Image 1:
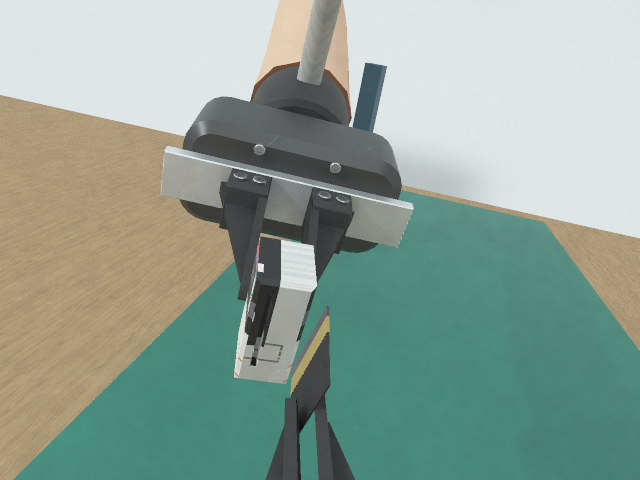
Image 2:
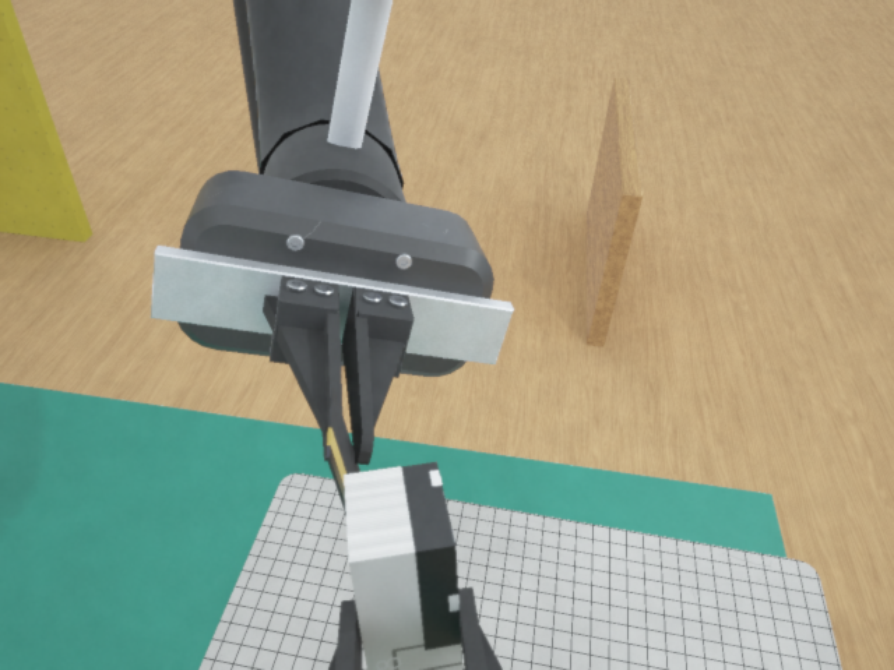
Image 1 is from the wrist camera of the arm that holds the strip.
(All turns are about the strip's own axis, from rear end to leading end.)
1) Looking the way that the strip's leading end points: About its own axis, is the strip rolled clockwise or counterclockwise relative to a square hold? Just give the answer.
Clockwise
